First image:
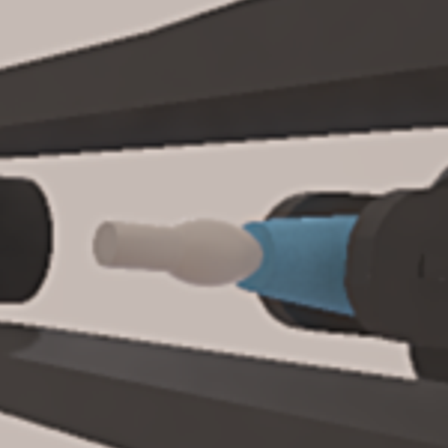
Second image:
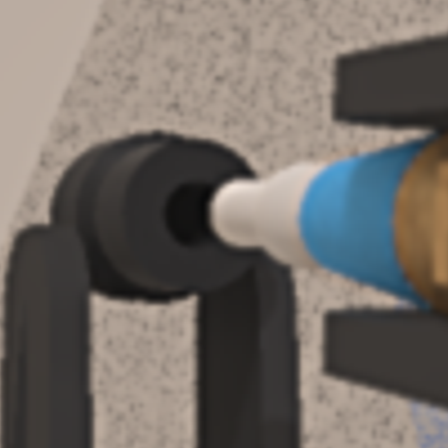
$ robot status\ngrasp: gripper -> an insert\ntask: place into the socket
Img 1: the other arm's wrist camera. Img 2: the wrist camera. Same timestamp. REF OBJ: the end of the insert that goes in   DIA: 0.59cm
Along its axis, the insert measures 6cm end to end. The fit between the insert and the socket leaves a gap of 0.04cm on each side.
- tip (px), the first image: (104, 243)
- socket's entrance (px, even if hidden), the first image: (19, 240)
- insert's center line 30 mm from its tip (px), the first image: (297, 260)
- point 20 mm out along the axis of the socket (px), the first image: (156, 245)
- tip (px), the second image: (240, 213)
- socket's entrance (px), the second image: (196, 214)
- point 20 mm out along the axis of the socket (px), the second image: (272, 208)
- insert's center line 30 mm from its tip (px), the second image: (397, 220)
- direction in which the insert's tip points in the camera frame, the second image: [-0.46, -0.07, 0.88]
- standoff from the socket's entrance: 12.0 mm
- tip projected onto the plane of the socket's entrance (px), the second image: (196, 216)
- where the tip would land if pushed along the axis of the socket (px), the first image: (20, 240)
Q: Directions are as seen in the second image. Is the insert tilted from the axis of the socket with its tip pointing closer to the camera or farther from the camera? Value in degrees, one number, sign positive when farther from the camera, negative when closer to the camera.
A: -2
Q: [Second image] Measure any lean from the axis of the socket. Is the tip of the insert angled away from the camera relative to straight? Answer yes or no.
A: no
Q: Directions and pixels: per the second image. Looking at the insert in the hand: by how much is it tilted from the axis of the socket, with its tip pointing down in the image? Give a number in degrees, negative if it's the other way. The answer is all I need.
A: -3
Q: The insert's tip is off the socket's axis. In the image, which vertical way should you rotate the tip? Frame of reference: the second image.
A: Down
